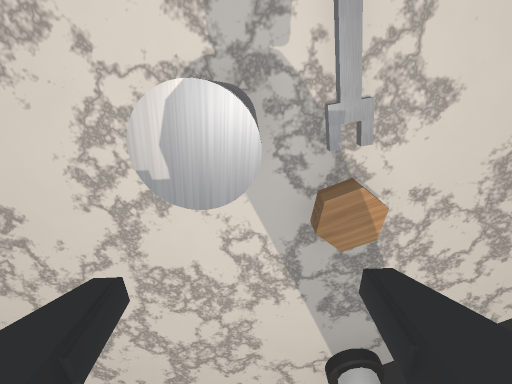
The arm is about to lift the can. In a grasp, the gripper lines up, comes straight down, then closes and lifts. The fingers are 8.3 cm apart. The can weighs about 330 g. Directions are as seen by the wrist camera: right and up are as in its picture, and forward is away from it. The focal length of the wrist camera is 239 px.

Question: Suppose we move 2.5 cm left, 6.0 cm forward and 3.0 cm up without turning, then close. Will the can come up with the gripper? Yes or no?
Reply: No
